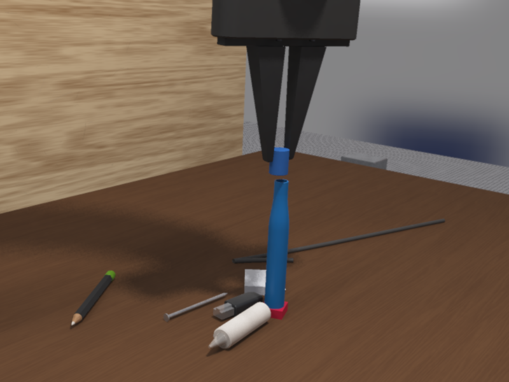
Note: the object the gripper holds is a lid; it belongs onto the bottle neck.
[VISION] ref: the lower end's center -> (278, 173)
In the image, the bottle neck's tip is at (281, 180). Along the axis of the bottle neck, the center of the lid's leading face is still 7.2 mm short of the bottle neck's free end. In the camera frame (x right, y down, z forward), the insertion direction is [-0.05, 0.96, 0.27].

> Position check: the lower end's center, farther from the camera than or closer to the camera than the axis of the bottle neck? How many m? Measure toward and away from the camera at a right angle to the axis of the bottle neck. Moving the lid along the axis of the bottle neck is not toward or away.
Unclear from this view: probably between 0.0100 m closer and 0.0040 m farther. A closer look or another angle would help.
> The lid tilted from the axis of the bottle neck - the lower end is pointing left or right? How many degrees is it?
0.0°
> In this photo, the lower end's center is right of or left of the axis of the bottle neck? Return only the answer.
left
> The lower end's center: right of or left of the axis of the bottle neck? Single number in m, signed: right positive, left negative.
-0.0031
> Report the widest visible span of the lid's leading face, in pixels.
19 px
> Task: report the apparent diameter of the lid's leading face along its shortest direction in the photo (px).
5 px
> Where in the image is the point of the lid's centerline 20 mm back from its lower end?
(279, 150)
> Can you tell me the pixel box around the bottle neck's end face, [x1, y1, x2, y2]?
[274, 178, 288, 182]
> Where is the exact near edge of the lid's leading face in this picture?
(278, 175)
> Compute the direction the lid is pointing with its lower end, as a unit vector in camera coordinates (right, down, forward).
[-0.05, 0.96, 0.27]
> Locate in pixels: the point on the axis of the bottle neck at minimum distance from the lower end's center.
(282, 172)
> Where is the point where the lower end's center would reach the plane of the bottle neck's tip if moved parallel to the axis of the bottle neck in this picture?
(277, 181)
